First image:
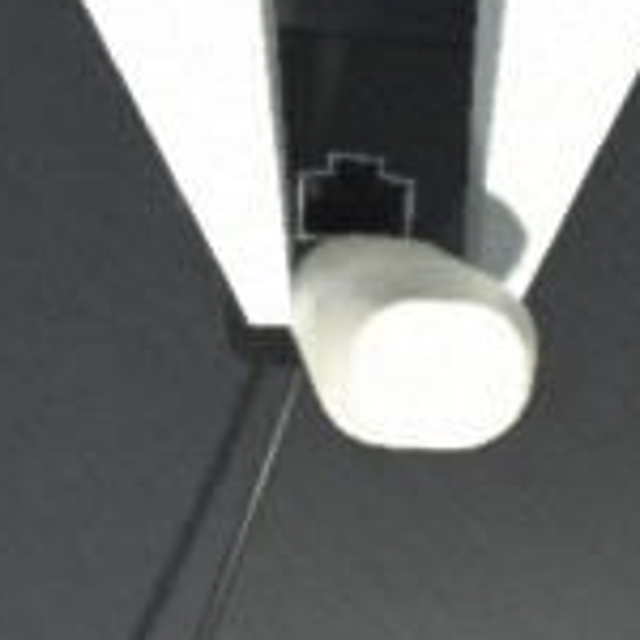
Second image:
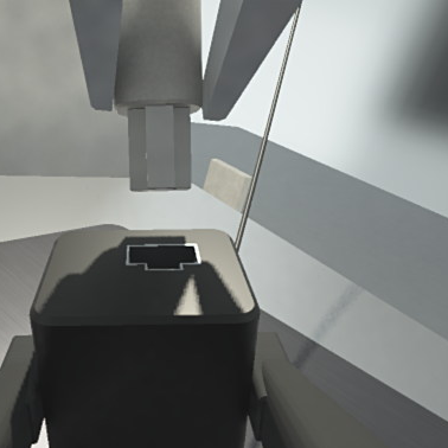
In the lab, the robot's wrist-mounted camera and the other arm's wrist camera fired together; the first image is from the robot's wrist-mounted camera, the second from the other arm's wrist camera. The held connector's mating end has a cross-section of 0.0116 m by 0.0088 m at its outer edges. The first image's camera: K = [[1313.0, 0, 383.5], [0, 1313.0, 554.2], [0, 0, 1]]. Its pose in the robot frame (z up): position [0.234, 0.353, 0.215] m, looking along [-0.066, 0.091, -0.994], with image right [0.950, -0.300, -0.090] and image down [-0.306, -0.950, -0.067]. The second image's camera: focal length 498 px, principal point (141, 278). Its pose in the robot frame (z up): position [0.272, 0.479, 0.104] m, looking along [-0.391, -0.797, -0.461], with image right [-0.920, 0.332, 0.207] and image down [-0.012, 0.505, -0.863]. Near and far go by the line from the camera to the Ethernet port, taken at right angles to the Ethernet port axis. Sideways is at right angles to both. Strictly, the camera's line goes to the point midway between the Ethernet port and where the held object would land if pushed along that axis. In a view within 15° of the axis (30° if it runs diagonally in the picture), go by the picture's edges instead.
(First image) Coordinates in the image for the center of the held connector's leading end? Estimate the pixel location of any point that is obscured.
(359, 289)
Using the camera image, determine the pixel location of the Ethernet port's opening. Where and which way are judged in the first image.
(355, 208)
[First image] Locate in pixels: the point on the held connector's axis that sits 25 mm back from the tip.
(389, 320)
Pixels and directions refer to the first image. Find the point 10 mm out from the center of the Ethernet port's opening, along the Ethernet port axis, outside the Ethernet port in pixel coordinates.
(365, 178)
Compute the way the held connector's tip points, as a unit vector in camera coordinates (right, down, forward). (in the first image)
[-0.12, -0.30, 0.94]
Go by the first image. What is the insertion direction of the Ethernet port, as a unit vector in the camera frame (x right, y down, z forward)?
[-0.13, 0.07, 0.99]
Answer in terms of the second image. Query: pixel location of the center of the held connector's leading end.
(160, 190)
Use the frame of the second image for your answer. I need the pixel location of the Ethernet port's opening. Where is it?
(162, 254)
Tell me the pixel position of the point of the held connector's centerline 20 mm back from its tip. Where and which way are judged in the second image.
(157, 83)
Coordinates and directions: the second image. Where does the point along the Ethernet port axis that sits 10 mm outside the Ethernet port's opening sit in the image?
(162, 202)
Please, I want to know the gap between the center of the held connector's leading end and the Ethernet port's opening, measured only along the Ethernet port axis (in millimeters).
8.1
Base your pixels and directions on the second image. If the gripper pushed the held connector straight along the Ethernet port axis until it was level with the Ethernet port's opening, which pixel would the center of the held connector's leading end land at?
(160, 228)
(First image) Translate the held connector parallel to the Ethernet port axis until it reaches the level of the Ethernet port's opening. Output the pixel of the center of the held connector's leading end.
(351, 308)
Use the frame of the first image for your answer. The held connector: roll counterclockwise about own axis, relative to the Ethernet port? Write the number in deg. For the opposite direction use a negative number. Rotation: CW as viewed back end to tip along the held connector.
0
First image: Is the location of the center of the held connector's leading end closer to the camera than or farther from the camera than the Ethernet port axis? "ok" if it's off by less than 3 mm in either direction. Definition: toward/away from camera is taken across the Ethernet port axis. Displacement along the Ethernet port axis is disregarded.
closer
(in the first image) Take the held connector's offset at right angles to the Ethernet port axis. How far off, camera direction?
11.1 mm too close to the camera.
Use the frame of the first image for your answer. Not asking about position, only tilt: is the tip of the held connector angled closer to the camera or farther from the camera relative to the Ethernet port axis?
farther
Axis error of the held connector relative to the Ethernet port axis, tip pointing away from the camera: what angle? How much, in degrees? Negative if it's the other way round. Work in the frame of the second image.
-22
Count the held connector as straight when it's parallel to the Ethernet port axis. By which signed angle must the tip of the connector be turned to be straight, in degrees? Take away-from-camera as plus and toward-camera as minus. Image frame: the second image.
+22°
